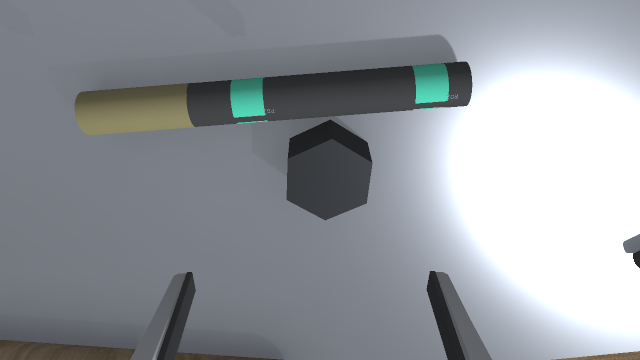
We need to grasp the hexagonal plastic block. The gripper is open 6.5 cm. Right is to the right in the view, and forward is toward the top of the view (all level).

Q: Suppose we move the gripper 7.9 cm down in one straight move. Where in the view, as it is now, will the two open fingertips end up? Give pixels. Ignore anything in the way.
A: (235, 149) and (387, 150)

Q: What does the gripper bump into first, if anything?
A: The table
